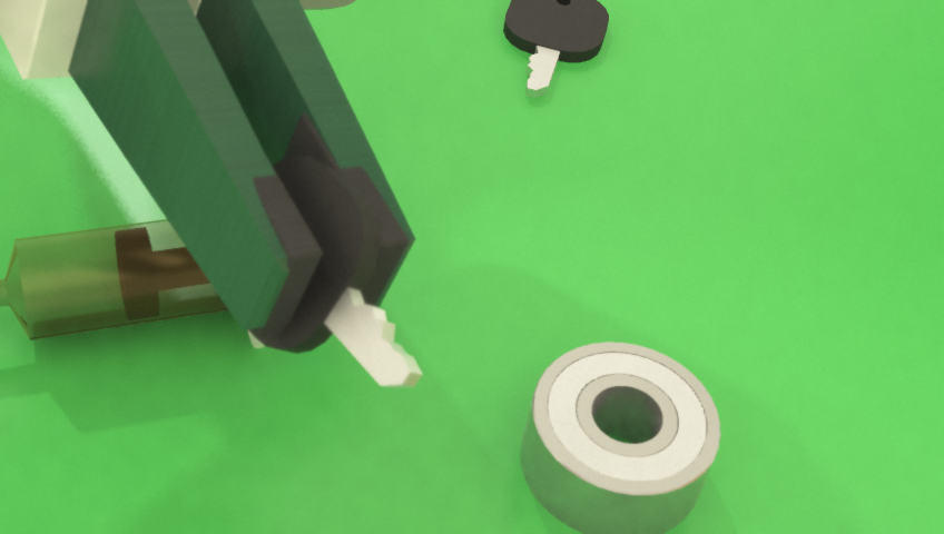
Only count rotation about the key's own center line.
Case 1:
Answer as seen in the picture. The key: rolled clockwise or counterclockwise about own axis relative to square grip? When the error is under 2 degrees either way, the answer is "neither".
clockwise
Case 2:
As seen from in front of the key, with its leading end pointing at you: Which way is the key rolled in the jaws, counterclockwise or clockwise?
clockwise
